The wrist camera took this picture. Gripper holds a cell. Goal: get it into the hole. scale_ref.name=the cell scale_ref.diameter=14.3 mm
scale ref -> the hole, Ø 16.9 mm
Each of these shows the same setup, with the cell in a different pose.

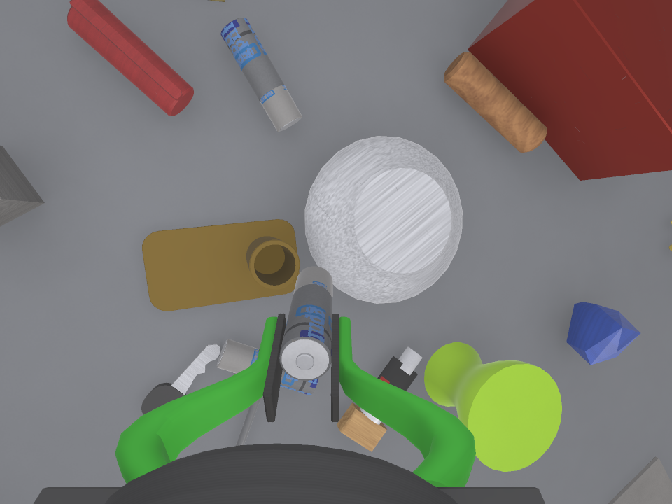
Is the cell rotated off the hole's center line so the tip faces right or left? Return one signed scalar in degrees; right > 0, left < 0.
14.2

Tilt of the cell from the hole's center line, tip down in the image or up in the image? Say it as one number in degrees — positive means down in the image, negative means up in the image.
-15.6

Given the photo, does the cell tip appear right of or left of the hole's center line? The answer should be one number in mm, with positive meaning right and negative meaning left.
14.2
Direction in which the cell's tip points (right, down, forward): [0.00, -0.35, 0.94]

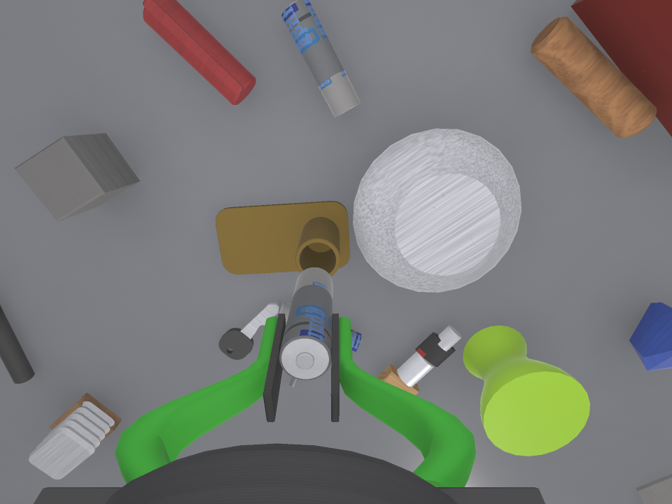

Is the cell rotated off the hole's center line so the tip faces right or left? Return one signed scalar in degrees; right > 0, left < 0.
0.0

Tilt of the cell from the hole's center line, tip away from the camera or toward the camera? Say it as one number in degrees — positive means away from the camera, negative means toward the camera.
0.0

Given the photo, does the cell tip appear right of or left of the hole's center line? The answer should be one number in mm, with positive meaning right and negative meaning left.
0.0
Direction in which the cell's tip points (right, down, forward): [0.00, -0.33, 0.94]

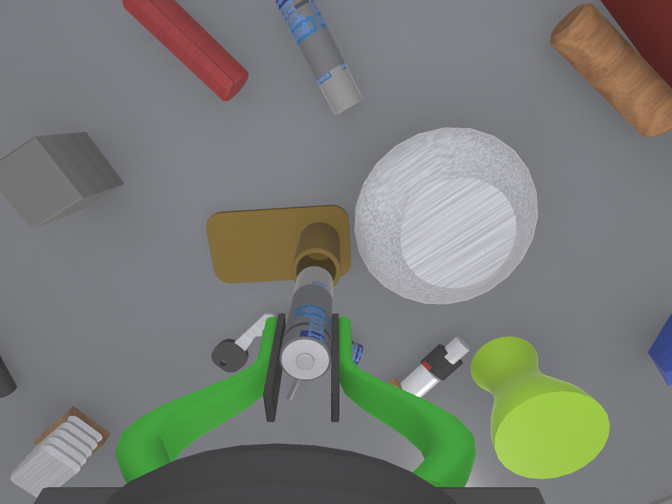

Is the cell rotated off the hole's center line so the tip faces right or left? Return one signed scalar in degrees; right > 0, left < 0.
0.0

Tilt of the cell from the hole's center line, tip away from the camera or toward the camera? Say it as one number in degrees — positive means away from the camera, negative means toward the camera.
0.0

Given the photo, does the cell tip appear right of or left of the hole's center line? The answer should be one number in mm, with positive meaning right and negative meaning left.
0.0
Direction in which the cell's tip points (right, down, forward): [0.00, -0.35, 0.94]

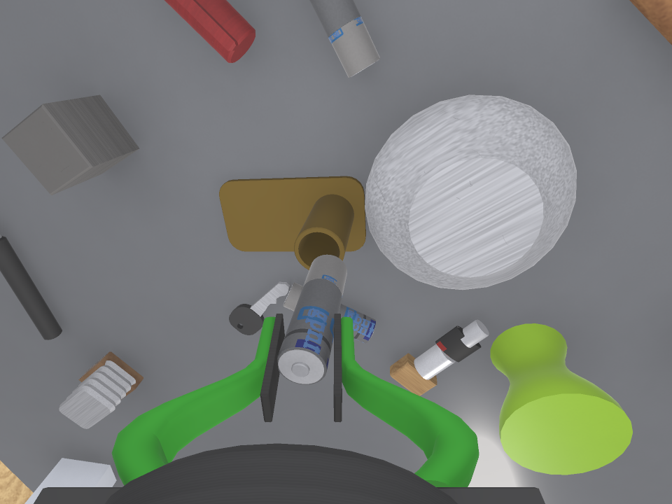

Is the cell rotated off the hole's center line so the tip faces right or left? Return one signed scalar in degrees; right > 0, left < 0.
-0.7

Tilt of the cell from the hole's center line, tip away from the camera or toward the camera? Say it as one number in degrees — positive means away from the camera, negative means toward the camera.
-2.2

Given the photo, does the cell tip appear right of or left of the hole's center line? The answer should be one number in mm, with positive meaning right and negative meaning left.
6.1
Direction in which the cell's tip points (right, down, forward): [0.14, -0.50, 0.86]

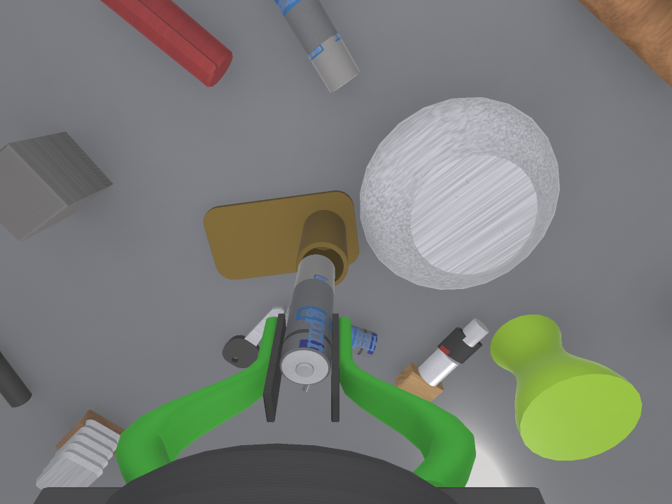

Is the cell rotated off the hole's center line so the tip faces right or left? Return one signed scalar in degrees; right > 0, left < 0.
1.0

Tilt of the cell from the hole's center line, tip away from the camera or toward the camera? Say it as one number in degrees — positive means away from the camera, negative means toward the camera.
-5.7

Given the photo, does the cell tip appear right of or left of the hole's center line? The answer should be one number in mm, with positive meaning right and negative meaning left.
-2.0
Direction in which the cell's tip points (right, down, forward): [0.02, -0.50, 0.87]

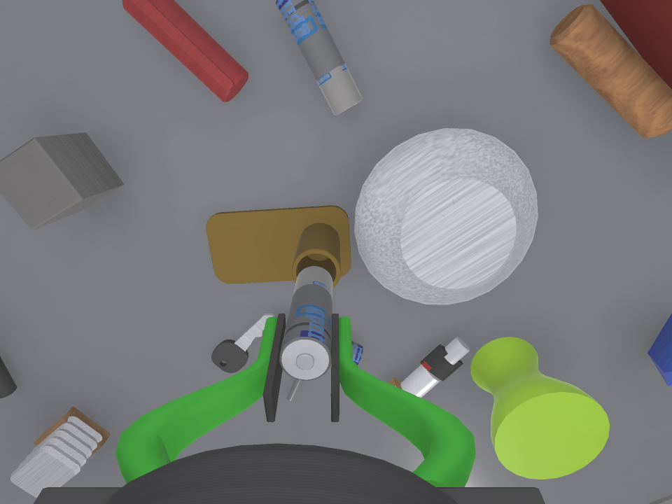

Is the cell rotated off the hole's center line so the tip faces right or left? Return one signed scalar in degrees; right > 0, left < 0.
-0.1

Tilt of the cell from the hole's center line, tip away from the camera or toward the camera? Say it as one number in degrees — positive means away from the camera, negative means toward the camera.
-0.1

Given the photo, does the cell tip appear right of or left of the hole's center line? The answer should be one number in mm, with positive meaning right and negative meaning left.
-0.1
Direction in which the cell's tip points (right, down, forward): [0.00, -0.35, 0.94]
